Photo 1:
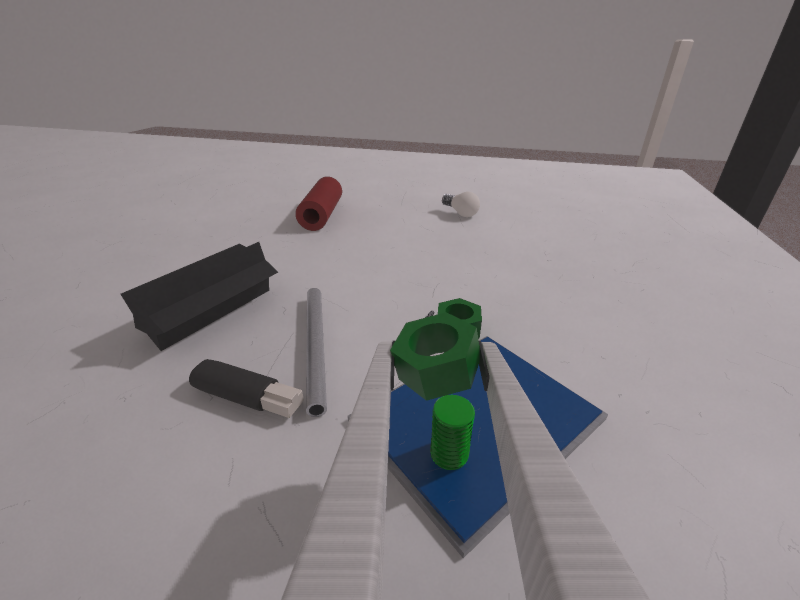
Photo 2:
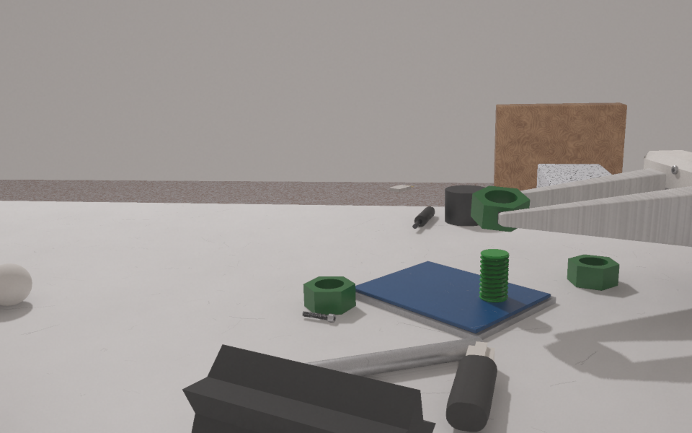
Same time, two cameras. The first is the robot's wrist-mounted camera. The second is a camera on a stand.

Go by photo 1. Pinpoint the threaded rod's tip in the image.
(453, 409)
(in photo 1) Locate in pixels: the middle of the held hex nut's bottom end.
(440, 368)
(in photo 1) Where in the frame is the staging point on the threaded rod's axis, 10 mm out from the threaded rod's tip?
(455, 390)
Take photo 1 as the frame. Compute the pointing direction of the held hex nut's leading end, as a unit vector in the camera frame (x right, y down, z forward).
[0.21, 0.83, 0.52]
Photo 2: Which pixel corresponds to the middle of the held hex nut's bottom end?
(498, 220)
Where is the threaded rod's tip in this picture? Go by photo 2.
(494, 252)
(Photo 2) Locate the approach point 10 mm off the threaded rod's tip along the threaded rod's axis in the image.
(495, 234)
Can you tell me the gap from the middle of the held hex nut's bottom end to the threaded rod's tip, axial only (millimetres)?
20
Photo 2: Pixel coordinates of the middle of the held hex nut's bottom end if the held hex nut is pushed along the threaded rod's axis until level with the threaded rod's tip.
(497, 255)
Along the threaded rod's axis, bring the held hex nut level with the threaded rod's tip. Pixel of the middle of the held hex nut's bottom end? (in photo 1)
(437, 408)
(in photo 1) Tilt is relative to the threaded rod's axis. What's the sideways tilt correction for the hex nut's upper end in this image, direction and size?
Right, 12°
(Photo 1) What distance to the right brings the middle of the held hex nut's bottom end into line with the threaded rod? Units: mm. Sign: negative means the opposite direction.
6
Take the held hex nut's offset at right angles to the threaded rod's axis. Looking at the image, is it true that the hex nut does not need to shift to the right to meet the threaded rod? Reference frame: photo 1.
No
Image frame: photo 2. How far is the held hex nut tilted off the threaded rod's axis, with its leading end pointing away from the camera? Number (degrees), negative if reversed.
12
